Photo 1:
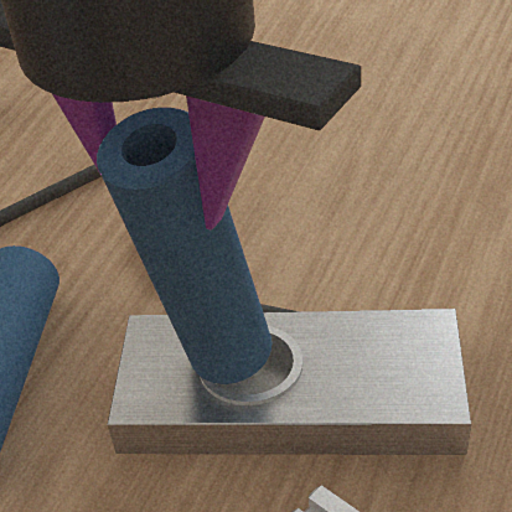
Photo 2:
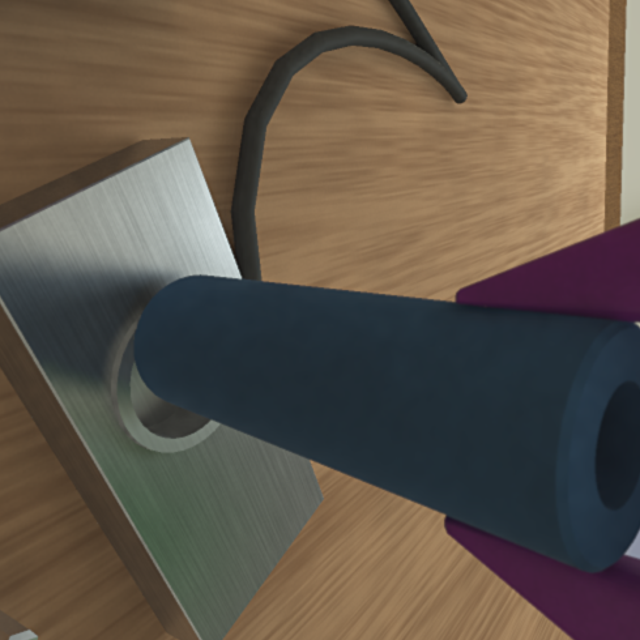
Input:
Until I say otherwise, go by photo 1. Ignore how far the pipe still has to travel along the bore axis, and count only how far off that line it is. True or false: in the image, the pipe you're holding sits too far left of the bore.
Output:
True

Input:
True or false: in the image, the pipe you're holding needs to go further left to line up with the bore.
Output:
False

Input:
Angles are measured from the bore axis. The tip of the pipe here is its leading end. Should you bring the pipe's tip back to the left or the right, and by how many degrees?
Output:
The left, 8°

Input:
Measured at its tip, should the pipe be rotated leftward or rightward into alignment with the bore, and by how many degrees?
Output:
Leftward, 8°

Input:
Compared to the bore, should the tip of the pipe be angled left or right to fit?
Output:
Left.

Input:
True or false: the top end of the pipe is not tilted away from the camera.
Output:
True

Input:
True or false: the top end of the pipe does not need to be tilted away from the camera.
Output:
False

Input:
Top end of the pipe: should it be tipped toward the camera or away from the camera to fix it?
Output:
away

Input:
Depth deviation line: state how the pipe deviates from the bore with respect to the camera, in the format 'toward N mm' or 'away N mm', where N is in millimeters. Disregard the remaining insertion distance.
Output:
away 4.6 mm

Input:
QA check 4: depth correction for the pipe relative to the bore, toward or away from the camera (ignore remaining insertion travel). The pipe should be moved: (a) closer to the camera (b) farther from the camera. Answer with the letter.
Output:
a
